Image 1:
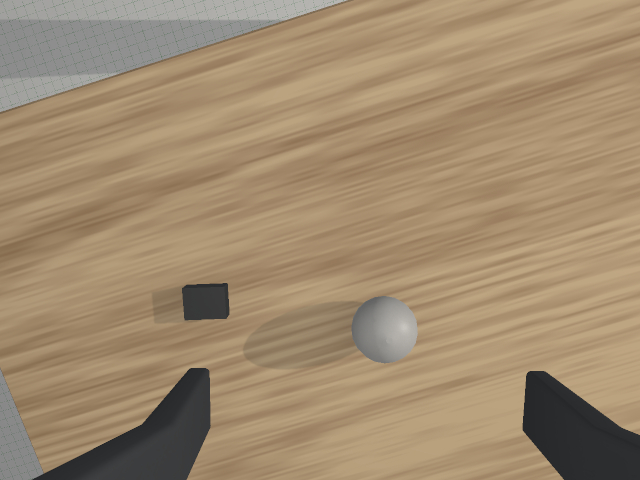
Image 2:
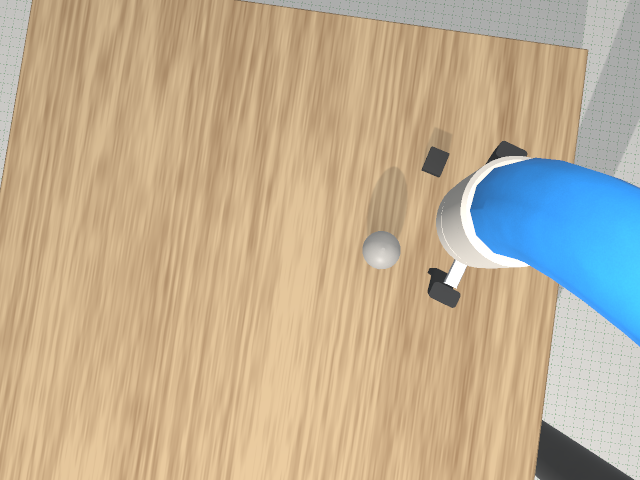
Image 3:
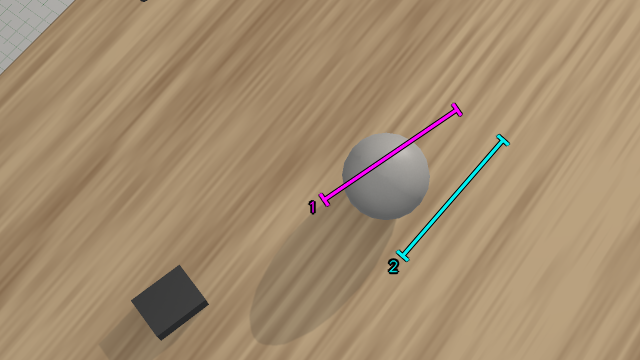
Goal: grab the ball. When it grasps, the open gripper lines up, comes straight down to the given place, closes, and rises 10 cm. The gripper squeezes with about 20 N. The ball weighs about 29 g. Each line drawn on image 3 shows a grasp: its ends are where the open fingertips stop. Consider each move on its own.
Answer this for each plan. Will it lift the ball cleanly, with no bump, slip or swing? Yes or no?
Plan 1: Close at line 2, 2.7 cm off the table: No
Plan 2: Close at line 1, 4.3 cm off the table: No
